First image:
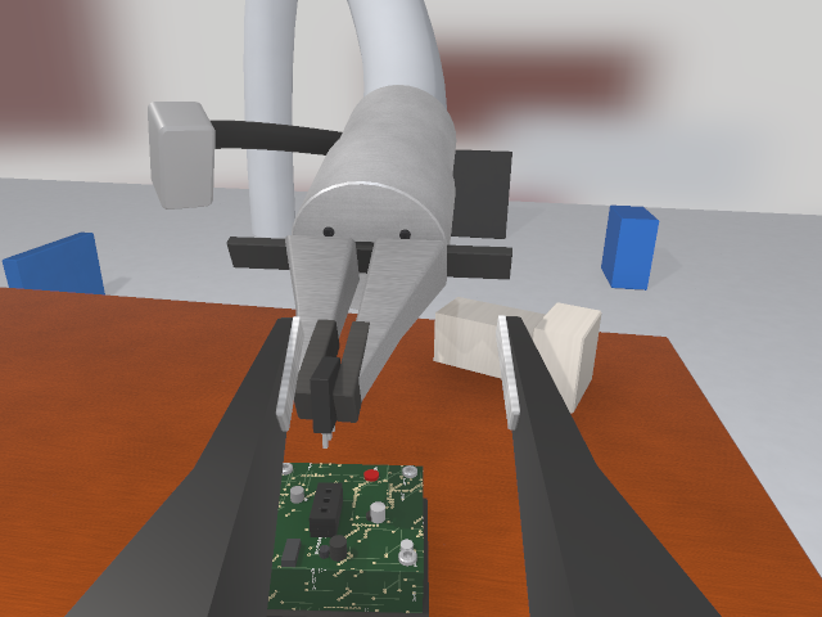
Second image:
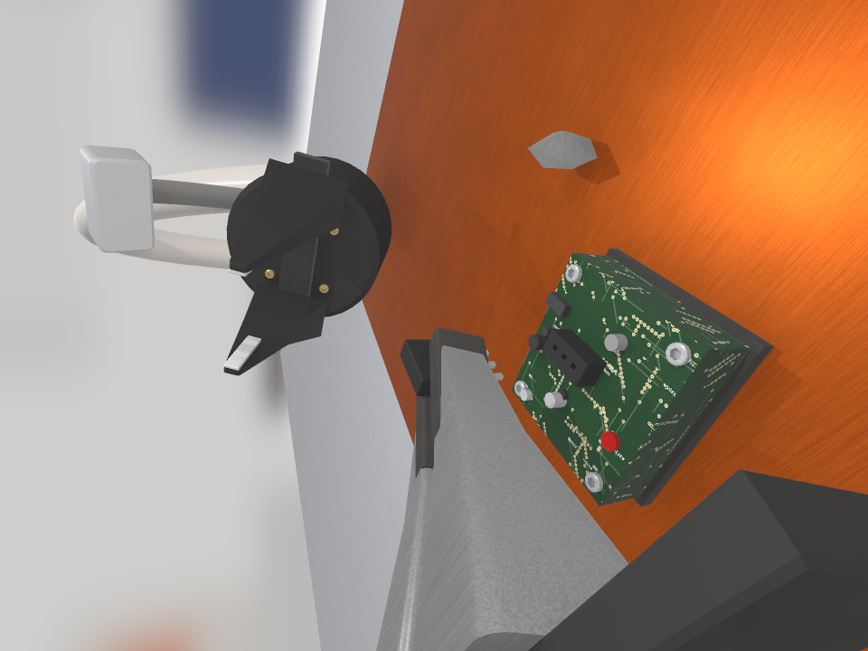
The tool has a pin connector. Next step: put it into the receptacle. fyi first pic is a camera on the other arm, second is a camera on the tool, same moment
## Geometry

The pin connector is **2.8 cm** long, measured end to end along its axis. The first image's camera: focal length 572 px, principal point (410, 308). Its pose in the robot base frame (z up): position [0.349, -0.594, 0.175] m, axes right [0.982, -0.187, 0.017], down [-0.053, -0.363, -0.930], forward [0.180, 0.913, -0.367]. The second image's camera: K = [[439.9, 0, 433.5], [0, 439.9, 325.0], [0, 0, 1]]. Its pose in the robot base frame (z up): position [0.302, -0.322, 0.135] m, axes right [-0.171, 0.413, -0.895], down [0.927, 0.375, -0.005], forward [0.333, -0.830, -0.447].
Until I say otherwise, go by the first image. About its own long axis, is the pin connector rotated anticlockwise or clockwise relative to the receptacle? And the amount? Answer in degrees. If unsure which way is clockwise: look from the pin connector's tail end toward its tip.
6° clockwise

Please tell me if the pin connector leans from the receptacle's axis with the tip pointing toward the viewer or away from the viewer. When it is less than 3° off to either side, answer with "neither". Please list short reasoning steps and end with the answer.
Tip at (329, 438)
20 mm back along its center line: (326, 388)
If it were straight, that would be at (327, 388)
The difference has a component of 0.1 px toward the viewer
At about 1.46 px/mm, that's 0.1 / 1.46 = 0.1 mm
Its tail end leans asin(0.1 / 20) = 0° that way
Final answer: neither

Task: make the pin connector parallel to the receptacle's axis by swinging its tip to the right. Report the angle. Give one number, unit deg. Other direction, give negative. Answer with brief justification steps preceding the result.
Tip at (329, 438)
20 mm back along its center line: (326, 388)
If it were straight, that would be at (327, 388)
The difference has a component of 0.6 px to the left
At about 3.0 px/mm, that's 0.6 / 3.0 = 0.2 mm
Its tail end leans asin(0.2 / 20) = 1° that way, so its tip points to the right
Final answer: -1

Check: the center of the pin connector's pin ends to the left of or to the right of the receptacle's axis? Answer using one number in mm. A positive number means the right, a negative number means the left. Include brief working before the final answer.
Tip at (329, 438), receptacle at (326, 499)
Gap along the axis ≈ 26.6 mm
Pushed straight in, it lands at (331, 500)
Its miss has a component of 5.4 px to the right
Scale that way ≈ 2.76 px/mm
Offset = 5.4 / 2.76 = 2.0 mm
Final answer: 2.0

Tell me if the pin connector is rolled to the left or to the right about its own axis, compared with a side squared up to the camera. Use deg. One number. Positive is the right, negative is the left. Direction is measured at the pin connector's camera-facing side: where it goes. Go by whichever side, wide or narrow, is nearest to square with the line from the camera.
-16
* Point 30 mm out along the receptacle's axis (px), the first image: (323, 430)
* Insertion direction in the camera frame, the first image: [-0.02, 0.93, 0.37]
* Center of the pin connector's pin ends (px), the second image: (494, 364)
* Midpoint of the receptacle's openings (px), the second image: (563, 357)
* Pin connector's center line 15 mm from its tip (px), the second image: (451, 365)
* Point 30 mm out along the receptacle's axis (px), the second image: (487, 359)
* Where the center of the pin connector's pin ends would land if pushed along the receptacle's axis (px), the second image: (560, 361)
